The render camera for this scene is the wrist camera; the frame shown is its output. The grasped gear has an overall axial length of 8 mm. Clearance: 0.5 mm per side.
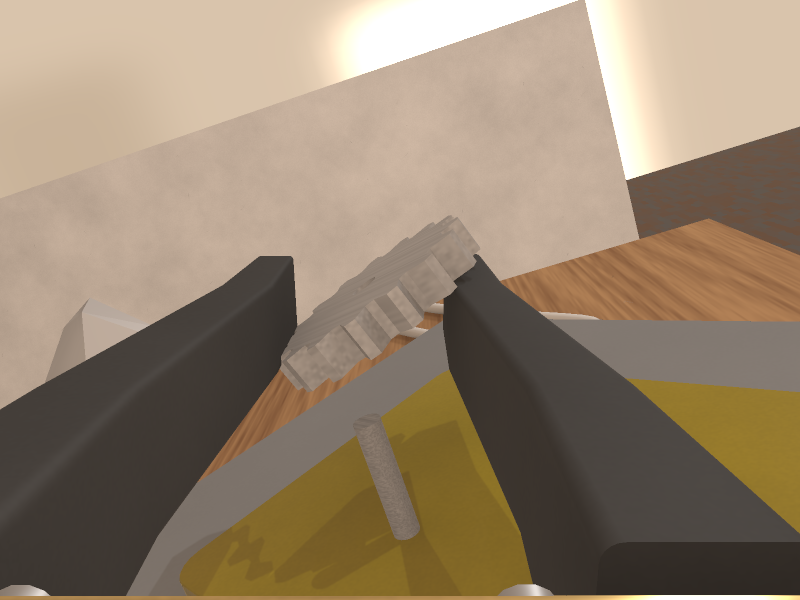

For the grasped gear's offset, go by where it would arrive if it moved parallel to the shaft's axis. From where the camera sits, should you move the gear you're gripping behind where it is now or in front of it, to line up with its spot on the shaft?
In front
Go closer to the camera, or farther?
Closer.
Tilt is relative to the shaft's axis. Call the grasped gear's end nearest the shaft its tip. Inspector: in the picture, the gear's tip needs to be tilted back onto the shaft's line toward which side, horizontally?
Left
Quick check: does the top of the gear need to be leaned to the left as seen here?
No.
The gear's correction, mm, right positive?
-10.4 mm
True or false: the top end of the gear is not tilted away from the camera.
False
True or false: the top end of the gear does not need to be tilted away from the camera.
True
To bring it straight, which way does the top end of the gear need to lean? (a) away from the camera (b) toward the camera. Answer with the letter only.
b
